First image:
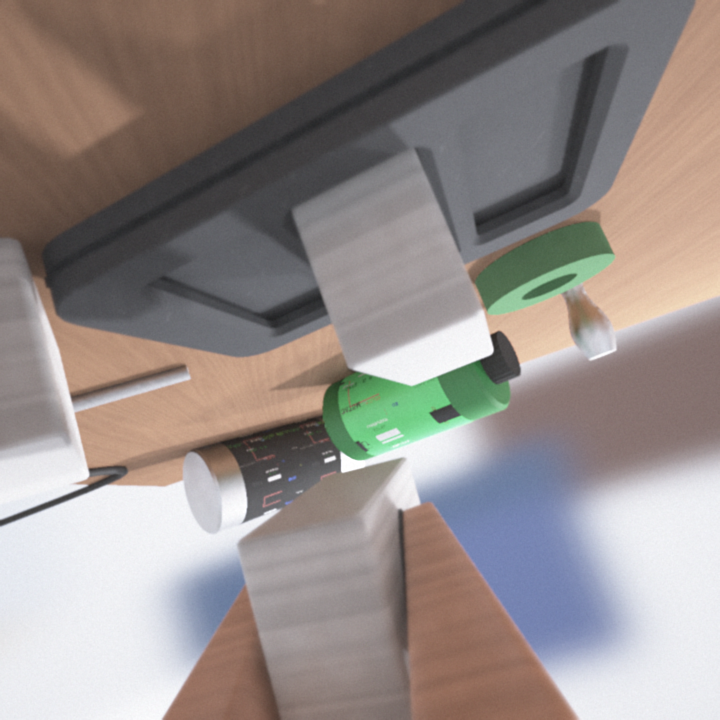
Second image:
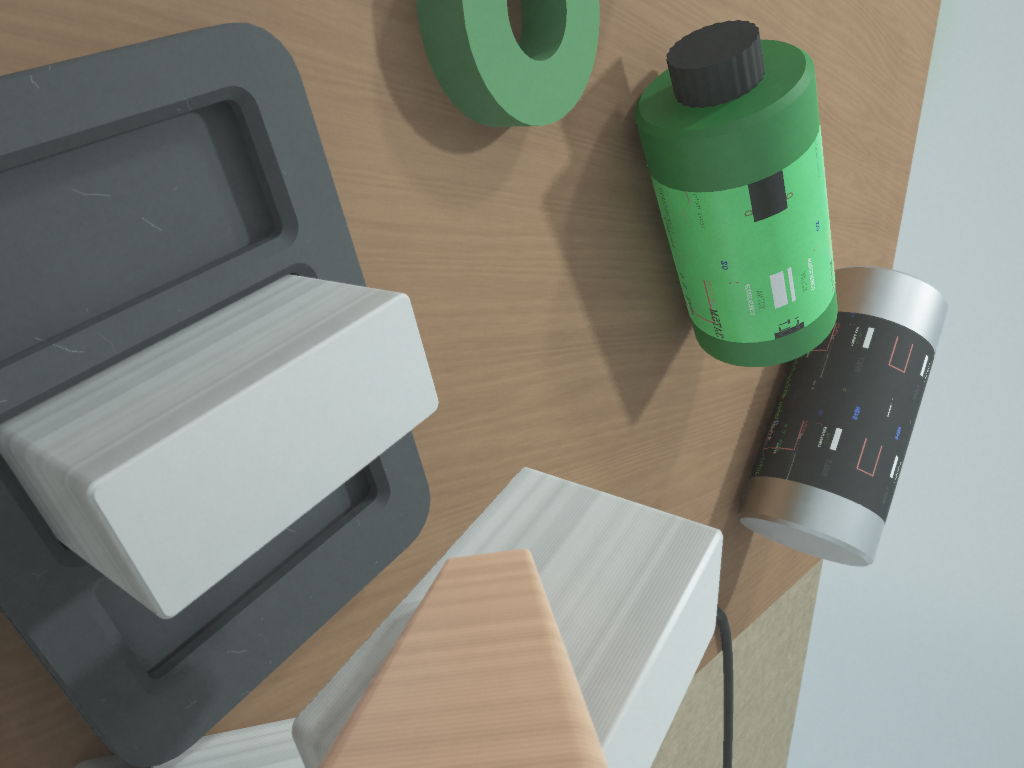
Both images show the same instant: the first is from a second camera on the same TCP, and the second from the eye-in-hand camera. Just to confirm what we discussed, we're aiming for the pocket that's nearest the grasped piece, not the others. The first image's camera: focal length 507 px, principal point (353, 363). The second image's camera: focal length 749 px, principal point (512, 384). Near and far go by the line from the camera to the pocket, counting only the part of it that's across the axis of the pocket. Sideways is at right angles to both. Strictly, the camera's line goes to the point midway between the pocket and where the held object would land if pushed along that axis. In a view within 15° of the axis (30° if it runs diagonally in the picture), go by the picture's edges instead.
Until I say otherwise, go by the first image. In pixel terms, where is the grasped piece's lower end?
(339, 489)
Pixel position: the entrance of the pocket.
(267, 298)
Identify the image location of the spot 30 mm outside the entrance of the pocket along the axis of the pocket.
(308, 419)
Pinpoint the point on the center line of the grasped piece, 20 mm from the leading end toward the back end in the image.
(364, 581)
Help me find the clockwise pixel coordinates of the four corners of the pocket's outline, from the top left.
(143, 292), (253, 235), (349, 302), (275, 335)
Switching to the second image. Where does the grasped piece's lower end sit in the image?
(437, 623)
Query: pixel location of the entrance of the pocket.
(264, 537)
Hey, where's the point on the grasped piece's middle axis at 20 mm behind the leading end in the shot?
(550, 677)
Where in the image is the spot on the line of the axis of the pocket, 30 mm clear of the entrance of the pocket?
(367, 593)
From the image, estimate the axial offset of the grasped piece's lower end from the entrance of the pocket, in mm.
46.6
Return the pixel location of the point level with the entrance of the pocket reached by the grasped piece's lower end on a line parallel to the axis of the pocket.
(263, 531)
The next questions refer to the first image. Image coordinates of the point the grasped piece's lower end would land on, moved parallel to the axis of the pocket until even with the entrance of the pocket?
(273, 296)
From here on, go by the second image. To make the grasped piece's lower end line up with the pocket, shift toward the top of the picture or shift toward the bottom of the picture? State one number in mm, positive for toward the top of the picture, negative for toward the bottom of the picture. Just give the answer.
-1.0
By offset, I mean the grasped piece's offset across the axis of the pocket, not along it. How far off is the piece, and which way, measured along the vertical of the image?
1.0 mm toward the top
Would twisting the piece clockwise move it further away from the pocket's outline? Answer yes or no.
Yes
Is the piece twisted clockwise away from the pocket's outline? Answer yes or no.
Yes
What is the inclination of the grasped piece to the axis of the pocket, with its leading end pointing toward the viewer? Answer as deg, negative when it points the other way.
8
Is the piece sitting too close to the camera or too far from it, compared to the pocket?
Too close
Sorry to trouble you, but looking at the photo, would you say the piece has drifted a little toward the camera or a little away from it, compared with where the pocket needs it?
toward
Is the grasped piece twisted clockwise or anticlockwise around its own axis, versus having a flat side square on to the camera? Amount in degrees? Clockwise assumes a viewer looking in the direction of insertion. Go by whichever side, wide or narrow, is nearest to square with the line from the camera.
31 deg clockwise
